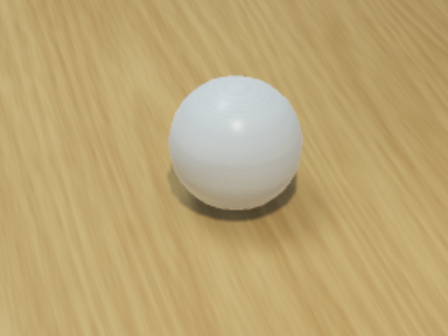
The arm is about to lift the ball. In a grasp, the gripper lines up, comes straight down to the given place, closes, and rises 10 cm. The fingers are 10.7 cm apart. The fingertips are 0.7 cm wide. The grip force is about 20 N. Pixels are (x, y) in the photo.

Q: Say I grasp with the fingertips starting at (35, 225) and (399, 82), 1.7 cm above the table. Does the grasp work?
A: Yes.
